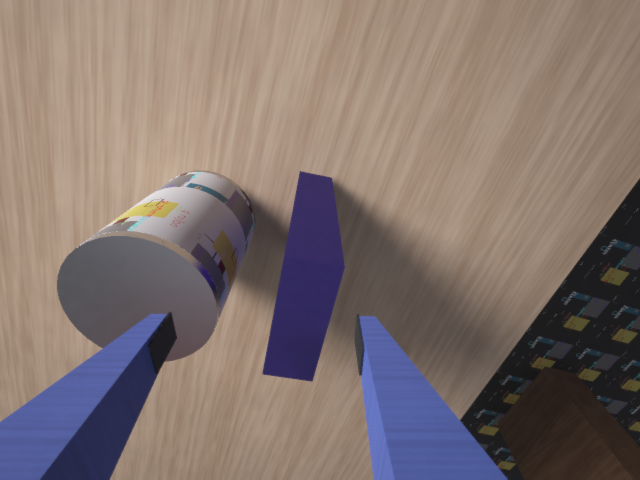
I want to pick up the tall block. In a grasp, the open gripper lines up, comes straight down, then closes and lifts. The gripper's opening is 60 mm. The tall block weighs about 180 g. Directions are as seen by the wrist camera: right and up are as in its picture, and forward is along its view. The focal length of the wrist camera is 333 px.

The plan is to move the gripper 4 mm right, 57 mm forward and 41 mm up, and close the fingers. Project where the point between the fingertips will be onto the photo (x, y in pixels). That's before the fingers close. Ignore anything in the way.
[291, 215]

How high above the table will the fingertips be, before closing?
83 mm

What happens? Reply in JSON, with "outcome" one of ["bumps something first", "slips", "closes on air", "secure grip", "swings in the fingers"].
{"outcome": "secure grip"}

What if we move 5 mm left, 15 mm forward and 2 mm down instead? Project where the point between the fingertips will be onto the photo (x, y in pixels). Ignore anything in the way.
[258, 319]

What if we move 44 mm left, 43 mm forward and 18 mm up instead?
[184, 262]
